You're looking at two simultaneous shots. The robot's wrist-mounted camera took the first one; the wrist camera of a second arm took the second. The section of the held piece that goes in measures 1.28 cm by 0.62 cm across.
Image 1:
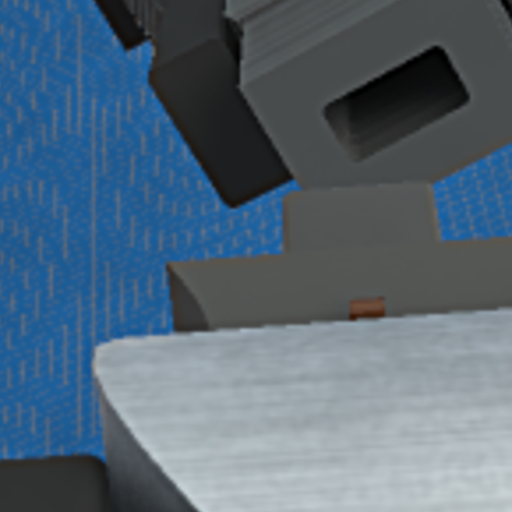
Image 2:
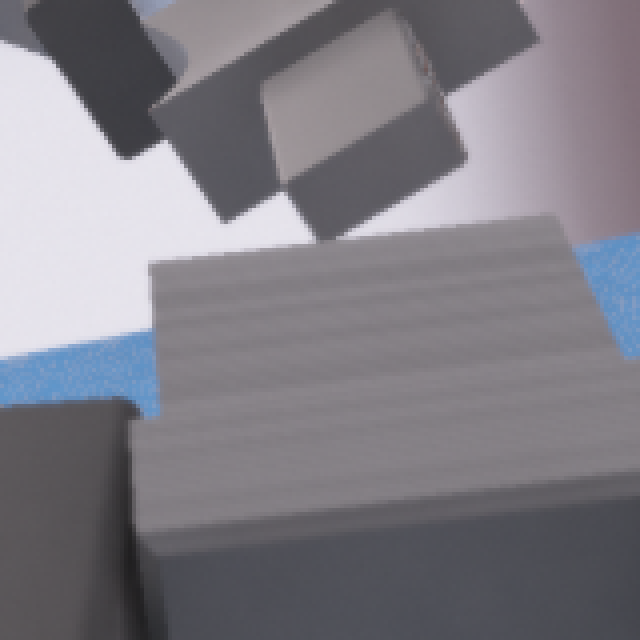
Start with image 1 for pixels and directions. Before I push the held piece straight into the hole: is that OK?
No. Turn the held piece 25 deg anticlockwise, as seen from its back end. Shift the held piece 4 mm to the right. Then push it straight in.
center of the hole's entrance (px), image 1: (396, 104)
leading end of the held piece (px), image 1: (359, 218)
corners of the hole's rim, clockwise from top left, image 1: (319, 108), (440, 42), (473, 100), (352, 165)
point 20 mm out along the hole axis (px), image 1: (405, 176)
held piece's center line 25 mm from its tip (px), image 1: (369, 339)
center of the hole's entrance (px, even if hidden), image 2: (364, 371)
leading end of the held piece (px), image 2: (375, 173)
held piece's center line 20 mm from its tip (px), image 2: (346, 80)
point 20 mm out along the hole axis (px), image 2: (332, 242)
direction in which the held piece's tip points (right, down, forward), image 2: [0.10, 0.41, -0.91]
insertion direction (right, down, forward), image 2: [0.10, 0.41, -0.91]
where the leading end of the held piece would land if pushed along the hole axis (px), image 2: (429, 342)
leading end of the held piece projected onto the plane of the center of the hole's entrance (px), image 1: (352, 112)
